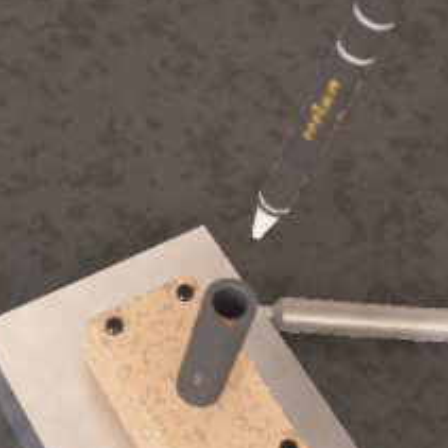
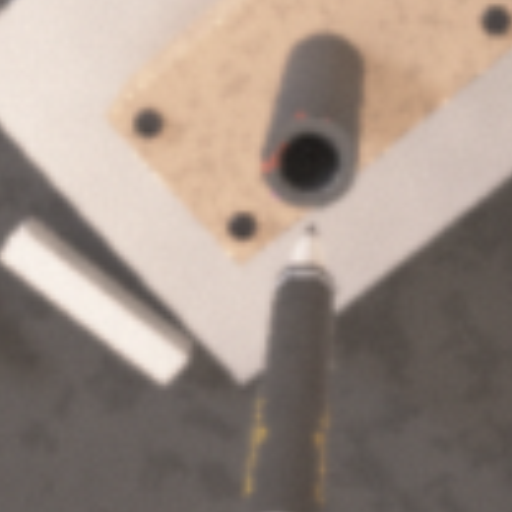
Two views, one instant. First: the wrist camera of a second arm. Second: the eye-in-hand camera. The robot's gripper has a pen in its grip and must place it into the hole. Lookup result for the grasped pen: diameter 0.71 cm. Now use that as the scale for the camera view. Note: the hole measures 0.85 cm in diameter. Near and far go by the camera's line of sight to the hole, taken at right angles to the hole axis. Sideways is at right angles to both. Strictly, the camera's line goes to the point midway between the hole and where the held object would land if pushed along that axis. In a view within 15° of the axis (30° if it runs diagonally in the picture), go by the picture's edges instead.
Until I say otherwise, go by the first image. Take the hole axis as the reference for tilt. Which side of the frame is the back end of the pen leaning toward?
Right
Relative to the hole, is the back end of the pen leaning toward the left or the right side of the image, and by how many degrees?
Toward the right side, 5.3 degrees
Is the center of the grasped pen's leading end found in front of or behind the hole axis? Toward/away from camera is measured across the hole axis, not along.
Behind
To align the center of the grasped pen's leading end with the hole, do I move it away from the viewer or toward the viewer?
Toward
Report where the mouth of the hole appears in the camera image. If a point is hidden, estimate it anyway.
(230,302)
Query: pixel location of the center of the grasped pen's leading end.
(251,243)
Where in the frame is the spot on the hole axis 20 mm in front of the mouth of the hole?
(246,259)
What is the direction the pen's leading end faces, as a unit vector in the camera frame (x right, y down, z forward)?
[-0.15, 0.56, 0.81]
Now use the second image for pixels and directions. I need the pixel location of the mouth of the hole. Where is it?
(308,163)
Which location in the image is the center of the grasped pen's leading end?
(311,226)
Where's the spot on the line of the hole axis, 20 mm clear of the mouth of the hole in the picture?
(300,213)
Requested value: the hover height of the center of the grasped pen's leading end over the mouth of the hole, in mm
24
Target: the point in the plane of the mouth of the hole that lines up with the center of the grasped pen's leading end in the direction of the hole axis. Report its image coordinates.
(320,165)
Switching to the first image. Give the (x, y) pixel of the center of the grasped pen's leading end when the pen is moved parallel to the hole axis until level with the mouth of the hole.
(232,296)
